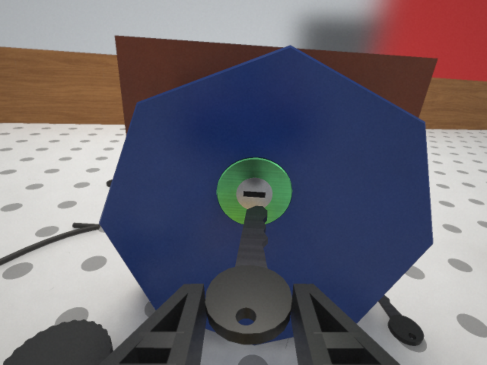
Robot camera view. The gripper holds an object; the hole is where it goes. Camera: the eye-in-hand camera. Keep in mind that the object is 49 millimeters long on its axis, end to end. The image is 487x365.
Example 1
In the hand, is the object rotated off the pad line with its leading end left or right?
right
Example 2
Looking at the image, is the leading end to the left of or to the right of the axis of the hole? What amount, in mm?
right, 1 mm
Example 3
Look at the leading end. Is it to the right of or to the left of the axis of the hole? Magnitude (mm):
right, 1 mm
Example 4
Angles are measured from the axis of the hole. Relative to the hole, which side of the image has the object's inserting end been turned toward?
Right
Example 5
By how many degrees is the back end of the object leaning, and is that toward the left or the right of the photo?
6°, toward the left.
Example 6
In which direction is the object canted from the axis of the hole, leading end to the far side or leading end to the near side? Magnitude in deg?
far side, 1°
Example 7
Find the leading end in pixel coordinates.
[259, 208]
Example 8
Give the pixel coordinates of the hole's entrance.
[254, 194]
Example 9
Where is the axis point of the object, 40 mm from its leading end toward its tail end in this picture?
[248, 298]
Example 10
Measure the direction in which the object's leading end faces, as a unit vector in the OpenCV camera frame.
[0.11, -0.39, 0.91]
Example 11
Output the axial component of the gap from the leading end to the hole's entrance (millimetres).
11 mm
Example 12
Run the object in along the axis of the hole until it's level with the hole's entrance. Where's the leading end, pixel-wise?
[257, 194]
